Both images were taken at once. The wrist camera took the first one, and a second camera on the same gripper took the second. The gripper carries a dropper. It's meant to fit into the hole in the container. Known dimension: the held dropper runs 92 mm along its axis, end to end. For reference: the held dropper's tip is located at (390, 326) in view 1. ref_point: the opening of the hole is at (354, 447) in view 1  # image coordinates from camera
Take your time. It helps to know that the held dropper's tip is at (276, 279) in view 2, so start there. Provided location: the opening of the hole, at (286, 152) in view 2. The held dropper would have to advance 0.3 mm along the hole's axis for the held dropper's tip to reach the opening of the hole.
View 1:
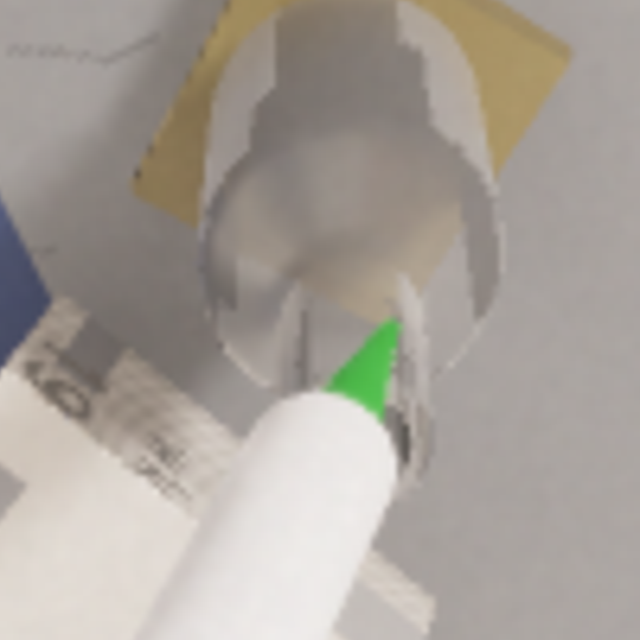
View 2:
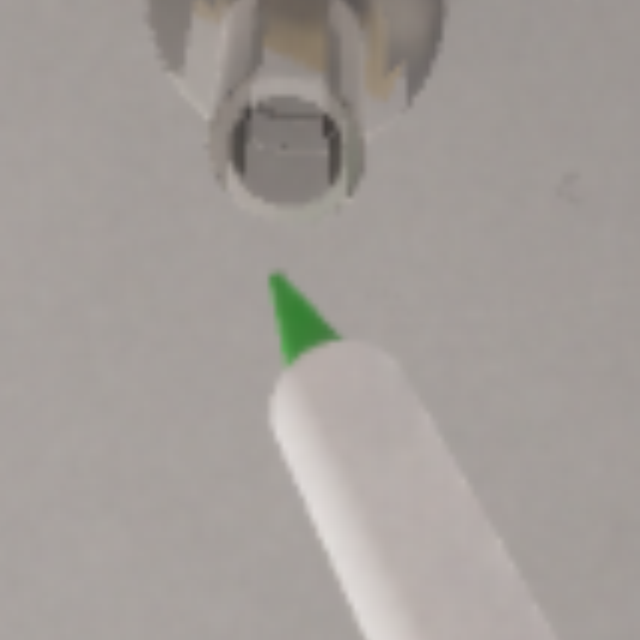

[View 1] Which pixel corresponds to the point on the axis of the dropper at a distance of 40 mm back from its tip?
(258, 586)
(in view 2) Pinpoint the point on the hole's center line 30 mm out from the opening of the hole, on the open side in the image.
(276, 322)
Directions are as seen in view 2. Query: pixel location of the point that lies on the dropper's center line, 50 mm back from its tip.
(438, 597)
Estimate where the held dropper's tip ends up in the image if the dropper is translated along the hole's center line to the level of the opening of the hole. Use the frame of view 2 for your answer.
(276, 277)
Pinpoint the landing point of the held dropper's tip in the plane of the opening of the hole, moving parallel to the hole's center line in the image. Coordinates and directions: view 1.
(390, 325)
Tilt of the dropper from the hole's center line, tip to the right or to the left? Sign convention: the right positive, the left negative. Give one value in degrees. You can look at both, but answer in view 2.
-13
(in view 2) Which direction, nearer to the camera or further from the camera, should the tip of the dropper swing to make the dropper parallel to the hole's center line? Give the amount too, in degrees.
Nearer, 2 deg
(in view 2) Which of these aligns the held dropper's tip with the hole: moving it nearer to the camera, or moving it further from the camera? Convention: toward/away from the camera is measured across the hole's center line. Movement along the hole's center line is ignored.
Nearer
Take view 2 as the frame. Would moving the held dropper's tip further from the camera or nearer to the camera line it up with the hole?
Nearer
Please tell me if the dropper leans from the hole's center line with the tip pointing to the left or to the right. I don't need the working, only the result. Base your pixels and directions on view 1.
Right
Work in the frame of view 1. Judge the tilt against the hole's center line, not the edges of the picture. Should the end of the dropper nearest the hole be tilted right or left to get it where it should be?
left
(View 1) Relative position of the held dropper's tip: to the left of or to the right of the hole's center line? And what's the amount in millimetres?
Right, 3 mm
